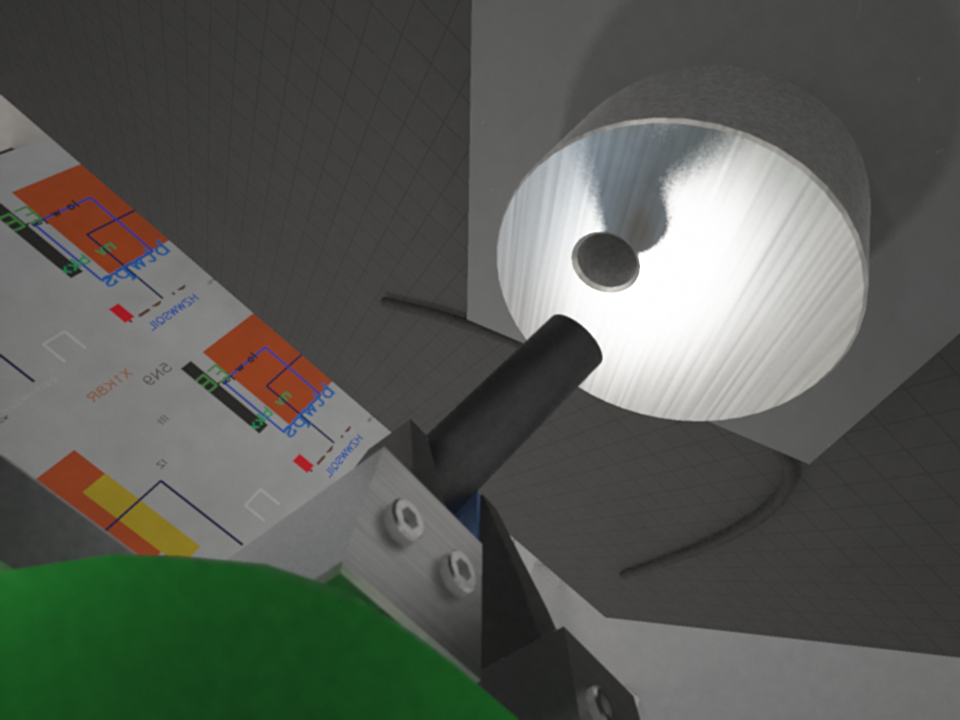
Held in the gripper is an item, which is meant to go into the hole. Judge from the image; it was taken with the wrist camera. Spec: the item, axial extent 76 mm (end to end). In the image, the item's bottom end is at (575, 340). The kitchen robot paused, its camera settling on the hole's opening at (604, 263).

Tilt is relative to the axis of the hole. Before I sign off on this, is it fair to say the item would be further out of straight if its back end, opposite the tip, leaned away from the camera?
Yes

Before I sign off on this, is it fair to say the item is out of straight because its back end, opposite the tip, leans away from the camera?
Yes

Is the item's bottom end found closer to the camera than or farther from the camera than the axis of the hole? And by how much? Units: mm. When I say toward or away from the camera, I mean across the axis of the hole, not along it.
farther, 3.7 mm

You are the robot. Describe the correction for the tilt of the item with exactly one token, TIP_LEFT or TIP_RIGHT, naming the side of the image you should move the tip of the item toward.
TIP_LEFT

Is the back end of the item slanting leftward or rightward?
It slants leftward.
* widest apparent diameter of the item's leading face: 68 px
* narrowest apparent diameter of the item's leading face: 30 px
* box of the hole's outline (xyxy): [575, 235, 635, 289]
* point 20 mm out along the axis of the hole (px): (576, 308)
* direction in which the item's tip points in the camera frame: [0.70, -0.65, 0.28]

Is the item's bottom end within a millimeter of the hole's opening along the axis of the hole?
no
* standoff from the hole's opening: 25.6 mm
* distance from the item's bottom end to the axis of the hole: 5.3 mm
